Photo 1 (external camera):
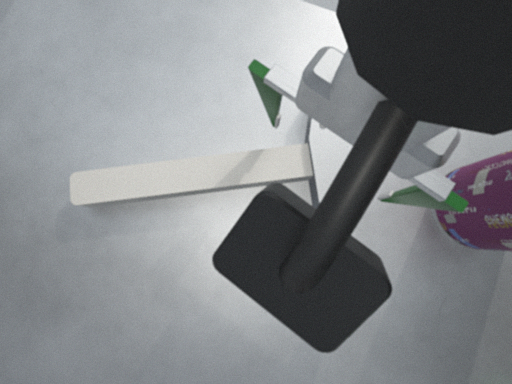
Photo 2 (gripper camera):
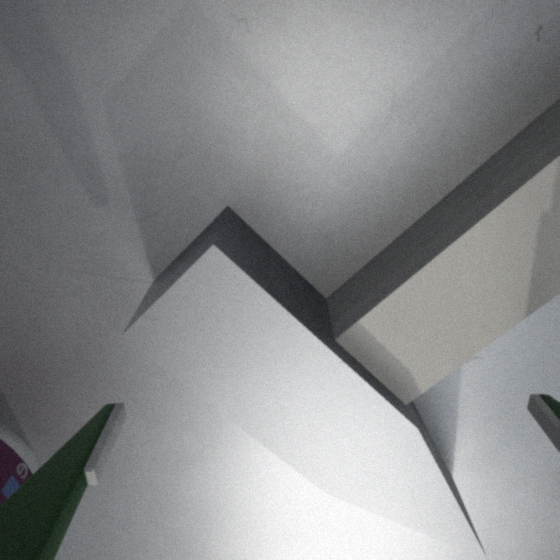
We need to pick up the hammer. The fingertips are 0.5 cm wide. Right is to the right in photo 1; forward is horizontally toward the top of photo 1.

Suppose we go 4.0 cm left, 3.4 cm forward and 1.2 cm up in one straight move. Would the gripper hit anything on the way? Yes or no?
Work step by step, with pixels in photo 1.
Path of the gripper's tip: [327, 161] to [277, 115]
Height above the table: 2.9 cm to 4.1 cm
Nothing is in the way.
Answer: No
